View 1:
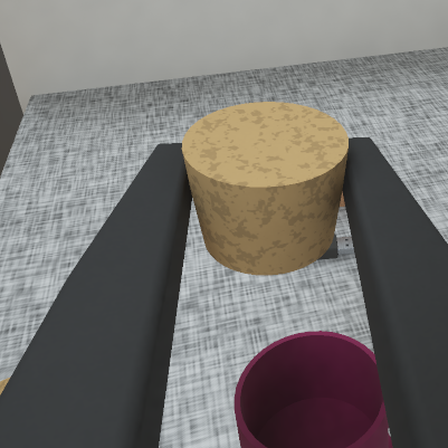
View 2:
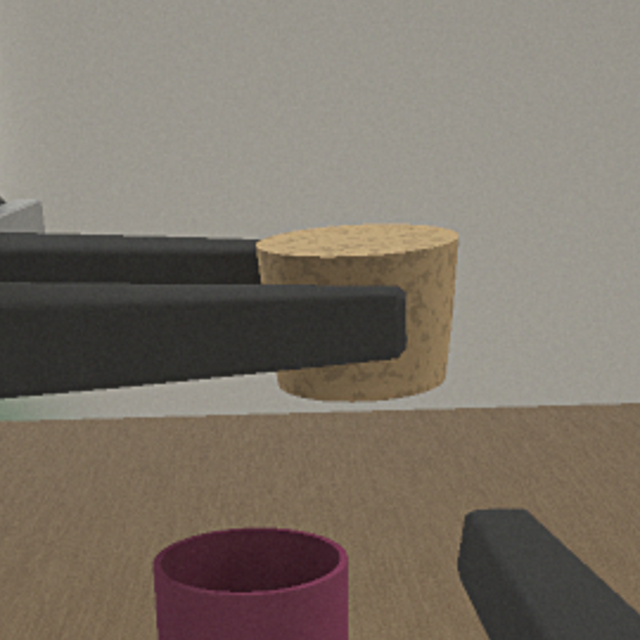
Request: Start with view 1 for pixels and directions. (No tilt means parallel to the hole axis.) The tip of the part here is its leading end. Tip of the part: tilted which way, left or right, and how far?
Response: 3° to the left
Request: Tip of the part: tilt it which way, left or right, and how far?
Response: 3° to the right
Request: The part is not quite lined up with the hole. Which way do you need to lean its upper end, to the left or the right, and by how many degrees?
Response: To the left, 3°
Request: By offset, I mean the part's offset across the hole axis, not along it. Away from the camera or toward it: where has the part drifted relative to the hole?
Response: Away from it
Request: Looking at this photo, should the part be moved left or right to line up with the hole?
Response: It should be moved right.
